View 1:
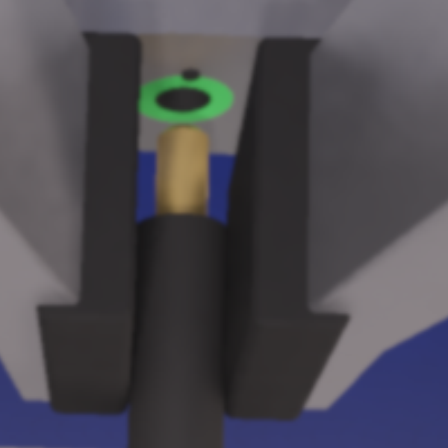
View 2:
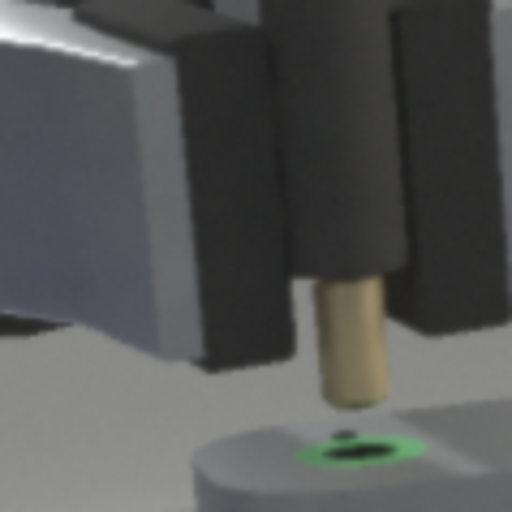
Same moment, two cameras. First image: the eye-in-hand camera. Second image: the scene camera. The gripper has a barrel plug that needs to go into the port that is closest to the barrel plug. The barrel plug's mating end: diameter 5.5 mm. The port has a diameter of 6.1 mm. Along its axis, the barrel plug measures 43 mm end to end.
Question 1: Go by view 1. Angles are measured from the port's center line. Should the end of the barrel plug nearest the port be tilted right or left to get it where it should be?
left
